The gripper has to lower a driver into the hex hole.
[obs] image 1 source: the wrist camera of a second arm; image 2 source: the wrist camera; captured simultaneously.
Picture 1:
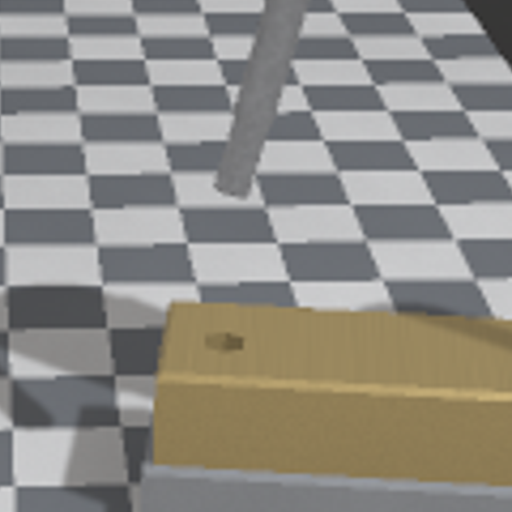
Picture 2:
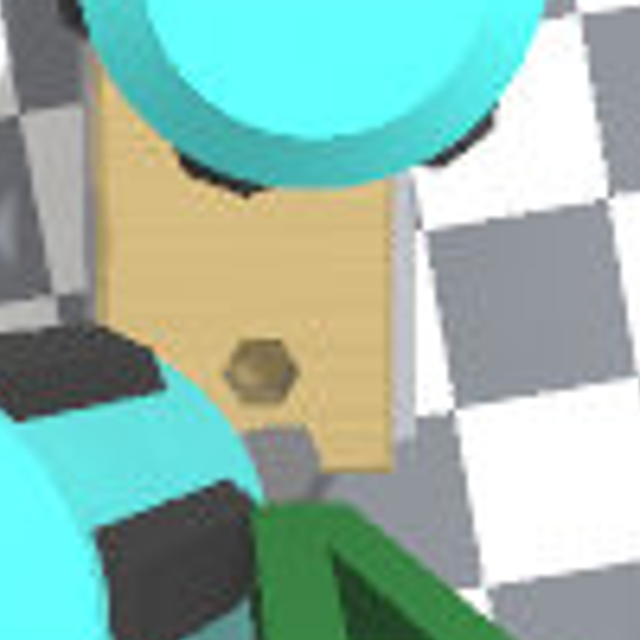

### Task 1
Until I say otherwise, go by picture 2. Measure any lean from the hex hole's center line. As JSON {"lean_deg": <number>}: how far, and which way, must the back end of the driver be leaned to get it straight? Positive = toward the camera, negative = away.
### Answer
{"lean_deg": -15}
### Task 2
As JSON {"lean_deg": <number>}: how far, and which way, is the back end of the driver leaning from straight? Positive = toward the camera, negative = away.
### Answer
{"lean_deg": 15}
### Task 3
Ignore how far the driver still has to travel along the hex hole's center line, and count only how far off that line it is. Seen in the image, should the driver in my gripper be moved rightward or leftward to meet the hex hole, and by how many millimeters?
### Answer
Leftward, 1.1 mm
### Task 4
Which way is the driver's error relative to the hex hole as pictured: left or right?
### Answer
Right
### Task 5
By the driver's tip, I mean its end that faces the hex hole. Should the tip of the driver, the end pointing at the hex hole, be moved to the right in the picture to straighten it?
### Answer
No
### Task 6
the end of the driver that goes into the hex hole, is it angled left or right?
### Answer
right
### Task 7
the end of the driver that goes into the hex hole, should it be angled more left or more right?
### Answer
left
